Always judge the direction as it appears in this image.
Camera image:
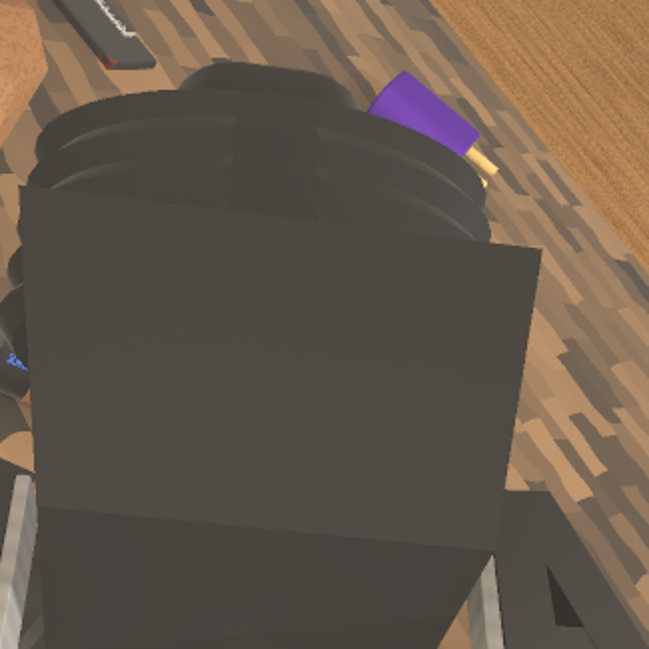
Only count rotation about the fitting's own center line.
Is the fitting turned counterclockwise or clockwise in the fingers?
clockwise
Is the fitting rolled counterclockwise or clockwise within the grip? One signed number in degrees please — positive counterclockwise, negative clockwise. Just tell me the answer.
-6
